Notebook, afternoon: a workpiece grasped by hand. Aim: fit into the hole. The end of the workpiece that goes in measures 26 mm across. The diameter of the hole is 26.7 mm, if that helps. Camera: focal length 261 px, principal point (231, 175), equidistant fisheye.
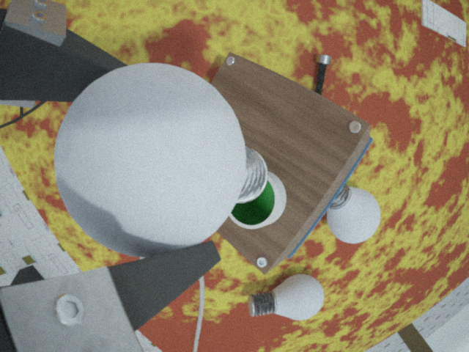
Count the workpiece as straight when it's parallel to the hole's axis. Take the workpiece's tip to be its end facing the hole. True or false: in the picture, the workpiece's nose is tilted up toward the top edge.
False

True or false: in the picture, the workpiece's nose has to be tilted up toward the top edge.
True

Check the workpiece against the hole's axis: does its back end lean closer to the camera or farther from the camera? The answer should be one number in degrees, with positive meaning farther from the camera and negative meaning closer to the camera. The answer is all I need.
-1

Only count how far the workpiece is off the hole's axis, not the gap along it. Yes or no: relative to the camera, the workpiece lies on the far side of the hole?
No

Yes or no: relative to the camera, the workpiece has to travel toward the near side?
No

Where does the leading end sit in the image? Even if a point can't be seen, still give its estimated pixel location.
(243, 175)

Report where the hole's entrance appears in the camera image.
(249, 198)

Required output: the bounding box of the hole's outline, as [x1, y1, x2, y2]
[227, 172, 274, 225]

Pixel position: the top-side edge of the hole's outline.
(249, 172)

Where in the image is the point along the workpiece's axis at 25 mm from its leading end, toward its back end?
(213, 170)

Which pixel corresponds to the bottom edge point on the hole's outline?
(250, 225)

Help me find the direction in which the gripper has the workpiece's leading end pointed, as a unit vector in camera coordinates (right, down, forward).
[0.49, 0.07, 0.87]

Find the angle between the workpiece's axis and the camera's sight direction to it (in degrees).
27

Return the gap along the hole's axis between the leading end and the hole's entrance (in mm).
10

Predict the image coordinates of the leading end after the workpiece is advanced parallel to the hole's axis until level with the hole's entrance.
(252, 175)
